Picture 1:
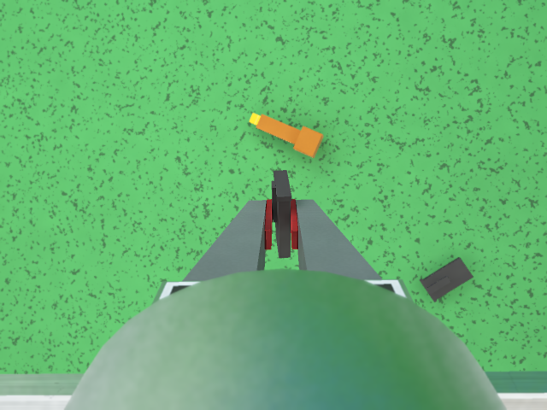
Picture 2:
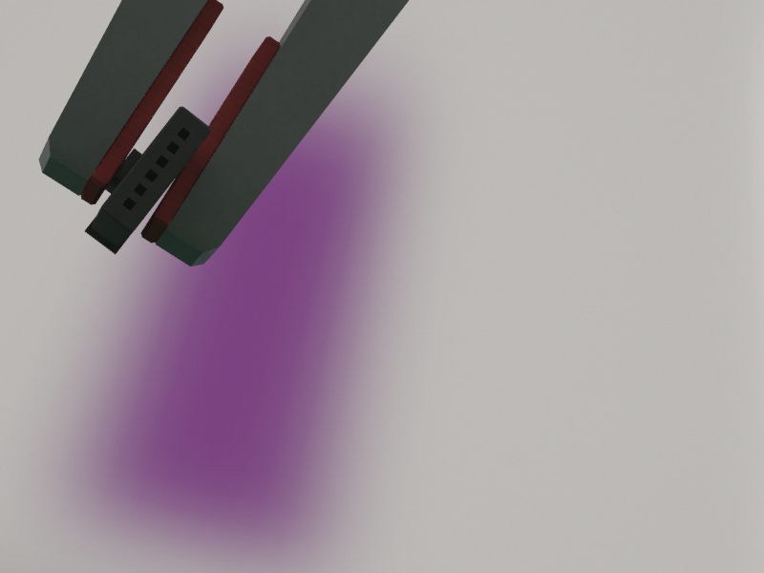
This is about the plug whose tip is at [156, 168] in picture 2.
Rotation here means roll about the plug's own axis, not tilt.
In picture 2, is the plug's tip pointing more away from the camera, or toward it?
Toward
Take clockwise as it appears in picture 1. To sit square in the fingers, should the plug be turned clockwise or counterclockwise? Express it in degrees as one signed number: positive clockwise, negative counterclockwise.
4.9
